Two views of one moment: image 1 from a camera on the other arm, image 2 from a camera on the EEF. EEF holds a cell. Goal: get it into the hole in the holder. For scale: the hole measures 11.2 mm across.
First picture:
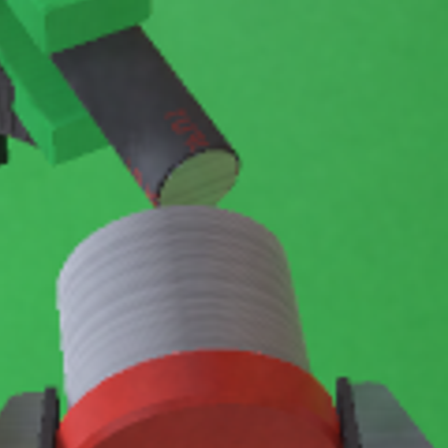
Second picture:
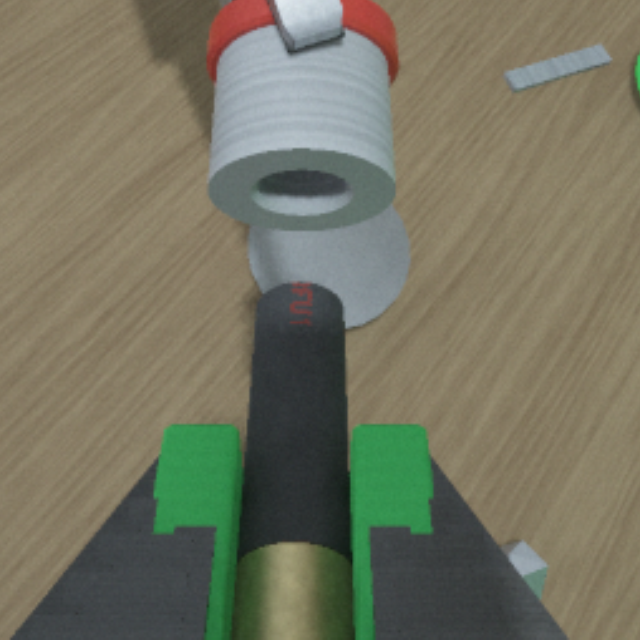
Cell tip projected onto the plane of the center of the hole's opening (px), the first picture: (214, 279)
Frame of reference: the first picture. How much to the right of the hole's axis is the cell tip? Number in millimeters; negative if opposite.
4.1
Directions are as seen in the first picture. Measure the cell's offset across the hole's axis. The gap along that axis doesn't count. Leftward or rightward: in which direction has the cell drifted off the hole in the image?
Rightward
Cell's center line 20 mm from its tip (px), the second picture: (296, 473)
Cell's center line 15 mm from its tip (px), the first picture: (134, 96)
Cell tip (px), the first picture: (199, 185)
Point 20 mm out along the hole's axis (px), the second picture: (300, 359)
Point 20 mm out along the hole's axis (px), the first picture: (153, 142)
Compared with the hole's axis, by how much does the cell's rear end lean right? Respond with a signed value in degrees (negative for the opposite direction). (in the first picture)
-21
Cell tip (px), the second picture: (300, 309)
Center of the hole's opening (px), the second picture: (301, 193)
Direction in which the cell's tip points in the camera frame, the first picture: [0.47, 0.67, -0.58]
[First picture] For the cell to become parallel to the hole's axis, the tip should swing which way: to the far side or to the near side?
Near side
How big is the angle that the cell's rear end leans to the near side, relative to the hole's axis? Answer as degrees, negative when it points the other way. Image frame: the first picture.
3
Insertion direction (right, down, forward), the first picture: [0.12, 0.75, -0.65]
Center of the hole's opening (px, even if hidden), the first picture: (174, 284)
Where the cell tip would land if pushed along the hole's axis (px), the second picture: (300, 207)
